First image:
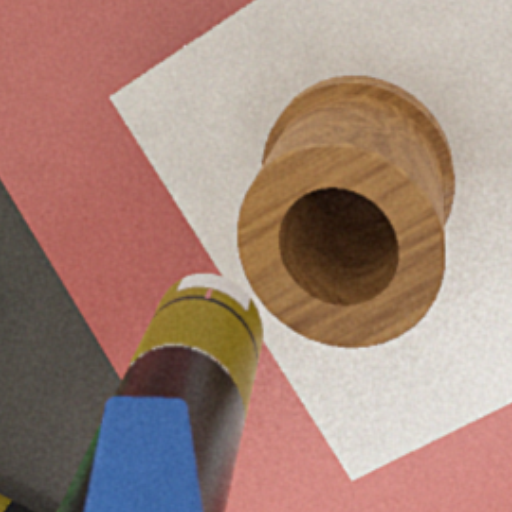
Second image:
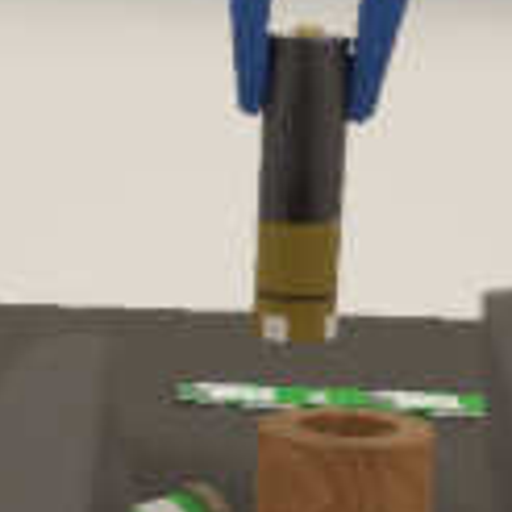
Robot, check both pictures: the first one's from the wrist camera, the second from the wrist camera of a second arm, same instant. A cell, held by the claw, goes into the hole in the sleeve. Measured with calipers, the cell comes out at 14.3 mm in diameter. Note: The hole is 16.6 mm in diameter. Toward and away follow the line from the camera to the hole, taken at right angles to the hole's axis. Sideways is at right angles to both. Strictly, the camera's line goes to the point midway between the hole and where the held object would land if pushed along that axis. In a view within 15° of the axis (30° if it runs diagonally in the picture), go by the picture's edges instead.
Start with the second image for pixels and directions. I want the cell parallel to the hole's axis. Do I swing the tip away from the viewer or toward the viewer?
toward
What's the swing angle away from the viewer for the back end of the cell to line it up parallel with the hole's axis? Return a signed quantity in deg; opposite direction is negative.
4
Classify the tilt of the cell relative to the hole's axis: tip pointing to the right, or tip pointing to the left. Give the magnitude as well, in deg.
left, 1°
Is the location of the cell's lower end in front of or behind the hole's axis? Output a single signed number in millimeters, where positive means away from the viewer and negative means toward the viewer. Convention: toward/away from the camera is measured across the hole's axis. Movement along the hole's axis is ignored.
14
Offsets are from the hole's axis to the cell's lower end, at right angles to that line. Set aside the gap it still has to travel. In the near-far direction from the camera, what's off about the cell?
It's too far from the camera.
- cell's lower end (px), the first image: (209,326)
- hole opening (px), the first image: (337,246)
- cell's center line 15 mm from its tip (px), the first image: (189,385)
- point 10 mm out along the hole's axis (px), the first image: (330,274)
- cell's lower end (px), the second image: (293,334)
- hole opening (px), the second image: (347,425)
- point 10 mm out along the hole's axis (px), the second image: (350,365)
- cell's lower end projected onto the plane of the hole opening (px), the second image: (290,403)
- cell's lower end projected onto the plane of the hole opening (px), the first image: (228,288)
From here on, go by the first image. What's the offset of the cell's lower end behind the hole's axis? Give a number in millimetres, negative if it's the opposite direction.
13
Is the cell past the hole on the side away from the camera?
Yes
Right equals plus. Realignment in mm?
12 mm
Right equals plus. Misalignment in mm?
-12 mm
